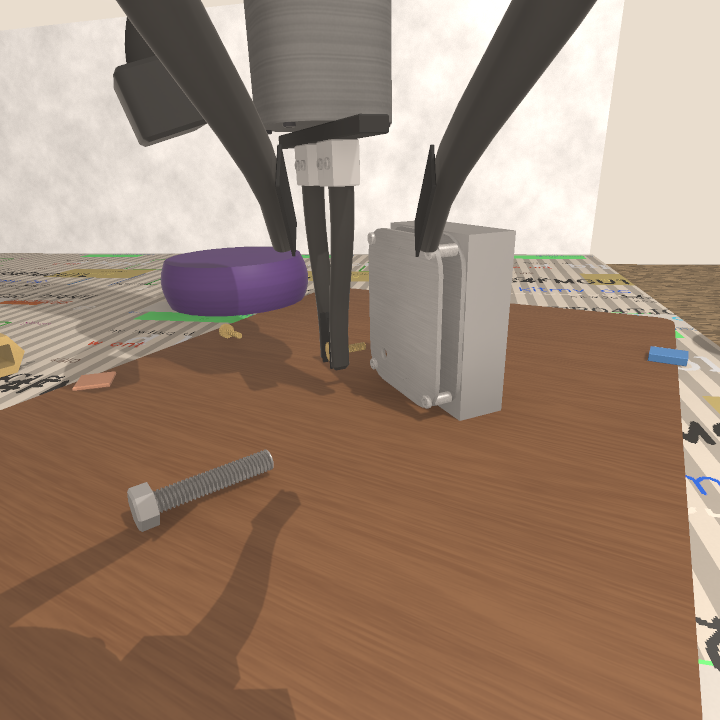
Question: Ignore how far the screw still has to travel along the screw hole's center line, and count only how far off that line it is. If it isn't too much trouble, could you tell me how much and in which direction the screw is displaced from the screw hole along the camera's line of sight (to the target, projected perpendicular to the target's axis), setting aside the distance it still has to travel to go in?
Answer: 2.9 mm away from the camera
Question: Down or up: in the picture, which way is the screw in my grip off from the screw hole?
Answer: up
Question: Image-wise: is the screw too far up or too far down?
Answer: Too far up
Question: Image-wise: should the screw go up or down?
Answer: Down
